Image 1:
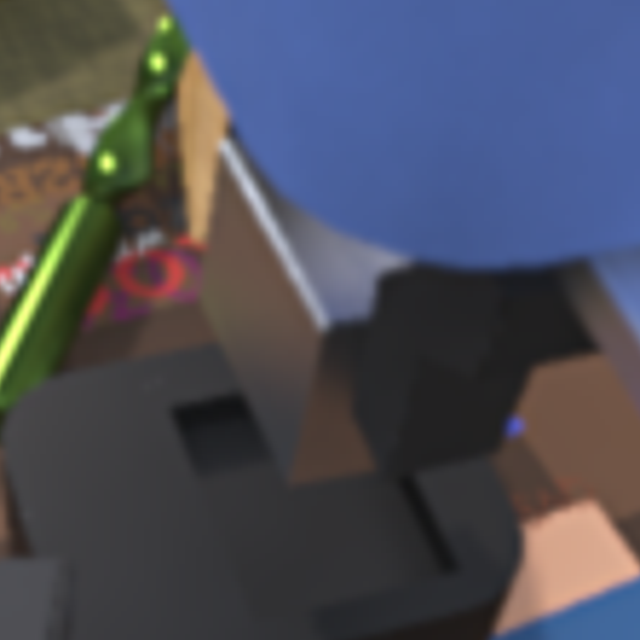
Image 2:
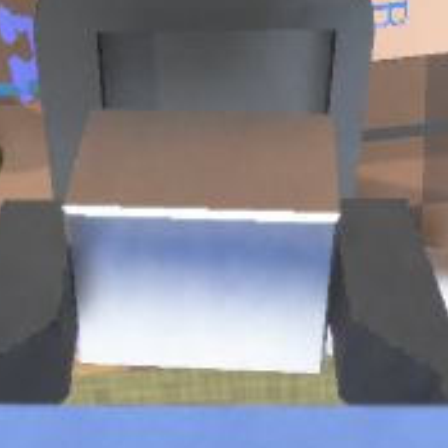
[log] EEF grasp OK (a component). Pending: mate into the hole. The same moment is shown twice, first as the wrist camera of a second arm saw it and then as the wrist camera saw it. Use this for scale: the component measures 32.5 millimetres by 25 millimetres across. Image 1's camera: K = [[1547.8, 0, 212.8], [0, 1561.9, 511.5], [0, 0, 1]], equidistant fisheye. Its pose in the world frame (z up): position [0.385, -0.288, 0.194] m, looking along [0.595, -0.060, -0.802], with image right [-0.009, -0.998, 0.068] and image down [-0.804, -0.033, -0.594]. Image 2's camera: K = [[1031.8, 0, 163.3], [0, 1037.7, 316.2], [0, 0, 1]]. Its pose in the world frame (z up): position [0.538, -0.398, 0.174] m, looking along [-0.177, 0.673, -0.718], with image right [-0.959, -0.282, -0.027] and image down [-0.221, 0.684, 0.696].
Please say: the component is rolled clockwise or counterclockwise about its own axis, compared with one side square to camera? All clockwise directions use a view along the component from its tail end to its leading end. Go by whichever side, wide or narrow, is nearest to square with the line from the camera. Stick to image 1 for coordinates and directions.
counterclockwise
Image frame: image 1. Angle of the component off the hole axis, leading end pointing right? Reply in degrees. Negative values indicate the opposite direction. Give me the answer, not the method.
-1.9
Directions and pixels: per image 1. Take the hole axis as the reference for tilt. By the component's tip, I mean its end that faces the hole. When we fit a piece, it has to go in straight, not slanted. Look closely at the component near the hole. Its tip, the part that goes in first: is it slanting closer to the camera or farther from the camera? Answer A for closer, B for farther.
A
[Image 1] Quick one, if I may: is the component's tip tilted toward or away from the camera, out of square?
Toward
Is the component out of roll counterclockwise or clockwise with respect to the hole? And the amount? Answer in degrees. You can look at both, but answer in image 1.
0.0°
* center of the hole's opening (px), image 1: (311, 486)
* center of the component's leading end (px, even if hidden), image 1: (336, 373)
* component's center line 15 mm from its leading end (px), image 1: (358, 278)
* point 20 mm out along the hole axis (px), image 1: (330, 385)
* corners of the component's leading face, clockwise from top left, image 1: (202, 300), (374, 277), (476, 450), (290, 484)
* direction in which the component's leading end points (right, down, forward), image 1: [-0.12, 0.65, 0.75]
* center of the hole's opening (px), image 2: (215, 112)
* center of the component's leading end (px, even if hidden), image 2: (209, 188)
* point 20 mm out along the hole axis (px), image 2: (216, 190)
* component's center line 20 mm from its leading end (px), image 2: (201, 275)
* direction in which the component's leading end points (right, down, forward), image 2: [0.09, -0.64, 0.76]
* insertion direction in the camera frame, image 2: [0.03, -0.70, 0.72]
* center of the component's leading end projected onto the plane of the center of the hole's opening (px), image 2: (209, 107)
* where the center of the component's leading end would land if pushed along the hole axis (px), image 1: (315, 479)
